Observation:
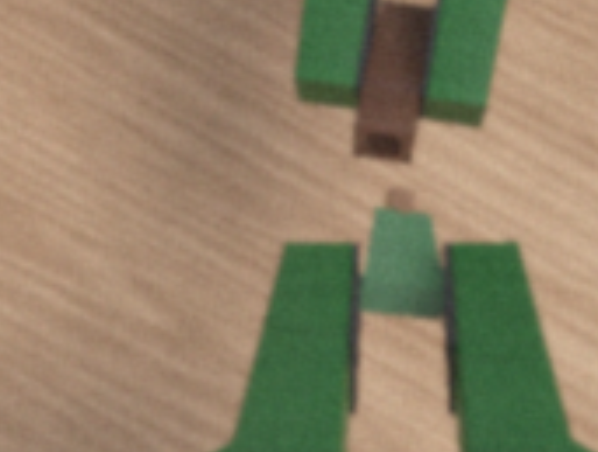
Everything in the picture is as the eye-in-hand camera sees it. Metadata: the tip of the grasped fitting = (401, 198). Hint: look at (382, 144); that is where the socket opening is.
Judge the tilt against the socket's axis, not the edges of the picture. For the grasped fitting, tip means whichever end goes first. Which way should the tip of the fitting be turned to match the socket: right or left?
Right
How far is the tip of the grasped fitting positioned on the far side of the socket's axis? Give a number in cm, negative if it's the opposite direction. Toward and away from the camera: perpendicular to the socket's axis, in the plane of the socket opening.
0.40
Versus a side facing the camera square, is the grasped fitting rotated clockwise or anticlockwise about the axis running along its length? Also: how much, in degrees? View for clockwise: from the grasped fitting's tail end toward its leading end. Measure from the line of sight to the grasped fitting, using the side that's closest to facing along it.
Unclear from this view: probably between 30.0° clockwise and 4.0° anticlockwise. A closer look or another angle would help.
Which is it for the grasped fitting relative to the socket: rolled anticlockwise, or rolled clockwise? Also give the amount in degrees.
Can't tell exactly from this view: probably between 9.0° clockwise and 24.0° anticlockwise. I'd look again from closer, or from another side.
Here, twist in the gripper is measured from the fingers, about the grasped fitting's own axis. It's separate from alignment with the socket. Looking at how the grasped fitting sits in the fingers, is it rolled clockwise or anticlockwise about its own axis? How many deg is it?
Can't tell exactly from this view: somewhere between 29.0° clockwise and 4.0° anticlockwise. A closer look or another angle would help.
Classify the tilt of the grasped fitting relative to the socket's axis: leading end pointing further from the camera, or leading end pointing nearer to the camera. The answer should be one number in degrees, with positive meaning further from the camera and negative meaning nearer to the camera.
20.4
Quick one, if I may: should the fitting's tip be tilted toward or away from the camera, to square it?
Toward
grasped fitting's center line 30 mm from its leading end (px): (401, 300)
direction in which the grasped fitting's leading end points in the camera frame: [-0.02, -0.52, 0.85]
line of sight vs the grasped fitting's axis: 26.2°
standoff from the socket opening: 0.67 cm
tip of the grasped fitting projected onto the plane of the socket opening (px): (406, 167)
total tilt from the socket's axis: 20.8°
